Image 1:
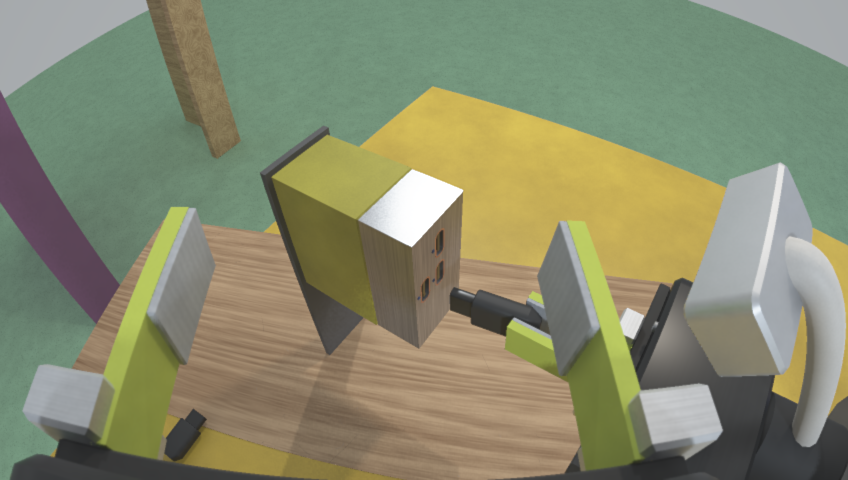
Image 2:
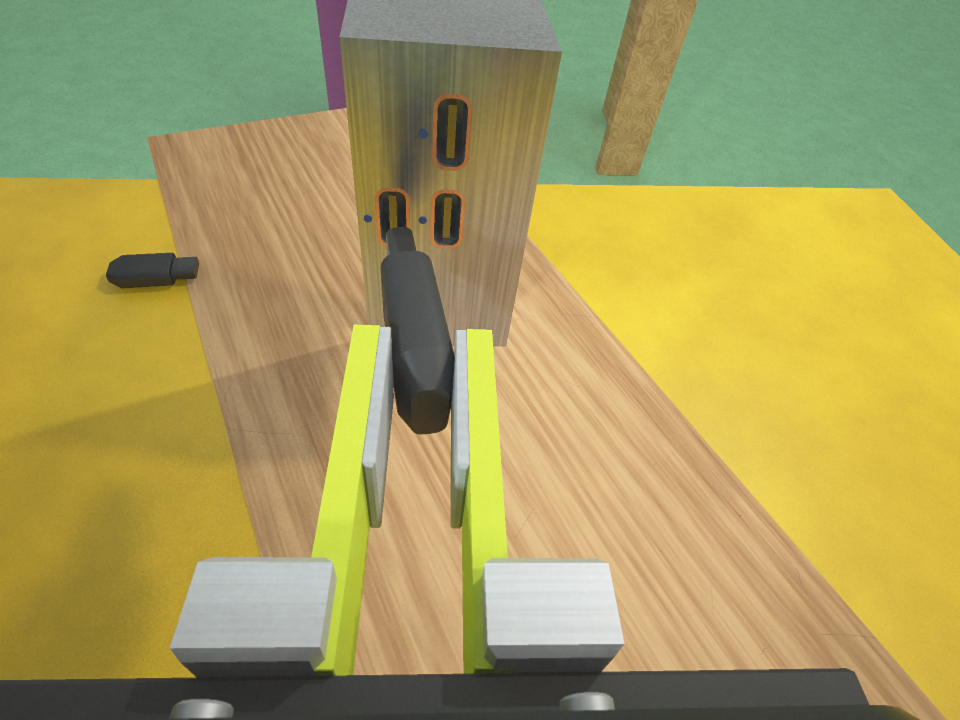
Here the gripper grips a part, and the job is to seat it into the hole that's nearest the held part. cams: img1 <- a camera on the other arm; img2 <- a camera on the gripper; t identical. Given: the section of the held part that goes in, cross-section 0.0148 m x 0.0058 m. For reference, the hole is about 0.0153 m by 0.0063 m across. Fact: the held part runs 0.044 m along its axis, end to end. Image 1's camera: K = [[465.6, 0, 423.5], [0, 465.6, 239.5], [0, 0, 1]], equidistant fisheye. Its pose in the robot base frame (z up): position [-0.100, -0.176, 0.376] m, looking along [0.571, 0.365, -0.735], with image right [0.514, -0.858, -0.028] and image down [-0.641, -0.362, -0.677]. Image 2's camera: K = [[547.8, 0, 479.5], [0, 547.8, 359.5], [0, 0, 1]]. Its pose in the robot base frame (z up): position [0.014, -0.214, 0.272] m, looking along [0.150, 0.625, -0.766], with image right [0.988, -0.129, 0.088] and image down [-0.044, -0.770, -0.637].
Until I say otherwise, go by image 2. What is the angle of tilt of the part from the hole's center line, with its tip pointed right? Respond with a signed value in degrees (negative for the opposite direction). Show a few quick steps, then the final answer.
Tip at (399, 254)
30 mm back along its center line: (418, 352)
If it were straight, that would be at (396, 356)
The difference has a component of 21.4 px right
At about 5.3 px/mm, that's 21.4 / 5.3 = 4.0 mm
Its back end leans asin(4.0 / 30) = 8° that way, so its tip points left
Final answer: -8
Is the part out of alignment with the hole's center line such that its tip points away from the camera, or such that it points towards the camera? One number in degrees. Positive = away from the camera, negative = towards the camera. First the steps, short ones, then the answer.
If it were straight, the part would be seen about 40° from end-on
It's seen about 38° from end-on
Its back end leans 40 - 38 = 2° towards the camera, so its tip points away from the camera
Final answer: 2
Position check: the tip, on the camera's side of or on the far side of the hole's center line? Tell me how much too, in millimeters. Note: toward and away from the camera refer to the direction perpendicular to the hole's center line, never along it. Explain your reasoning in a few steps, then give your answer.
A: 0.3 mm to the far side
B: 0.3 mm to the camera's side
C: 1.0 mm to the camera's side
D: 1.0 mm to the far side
Image 2: tip at (399, 254), hole at (393, 218)
Image 1: tip at (451, 298), hole at (425, 289)
Let g be the gap along the axis, d the offset away from image 2's camera, and s the offset to the right in image 2
s ≈ 1.9 mm
In image 2 it looks 7.5 mm out along the axis: 0.59 g + 0.81 d - 0.01 s = 7.5
In image 1 it looks 13.4 mm out along the axis: 0.94 g + 0.29 d + 0.2 s = 13.4
Solving: g = 14.2 mm, d = -1.0 mm
Final answer: C
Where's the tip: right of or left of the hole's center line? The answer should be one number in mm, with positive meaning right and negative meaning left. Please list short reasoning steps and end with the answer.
Tip at (399, 254), hole at (393, 218)
Gap along the axis ≈ 14.2 mm
Pushed straight in, it lands at (401, 215)
Its miss has a component of 7.9 px right
Scale that way ≈ 4.19 px/mm
Offset = 7.9 / 4.19 = 1.9 mm
Final answer: 1.9
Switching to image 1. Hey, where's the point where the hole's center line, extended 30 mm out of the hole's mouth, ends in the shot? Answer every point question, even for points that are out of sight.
(478, 317)
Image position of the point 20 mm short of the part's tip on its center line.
(490, 312)
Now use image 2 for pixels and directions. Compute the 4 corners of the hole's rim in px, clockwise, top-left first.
(378, 190), (405, 191), (406, 244), (381, 243)
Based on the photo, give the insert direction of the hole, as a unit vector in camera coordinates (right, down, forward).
[-0.07, -0.77, 0.63]
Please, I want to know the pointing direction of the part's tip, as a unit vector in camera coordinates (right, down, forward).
[-0.21, -0.74, 0.63]
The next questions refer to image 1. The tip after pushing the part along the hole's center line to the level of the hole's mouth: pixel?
(427, 286)
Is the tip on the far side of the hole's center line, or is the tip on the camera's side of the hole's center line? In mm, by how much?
0.2 mm to the far side
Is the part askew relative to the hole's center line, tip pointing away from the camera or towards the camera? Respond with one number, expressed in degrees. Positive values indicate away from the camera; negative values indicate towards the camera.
-3
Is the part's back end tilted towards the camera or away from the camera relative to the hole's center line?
away
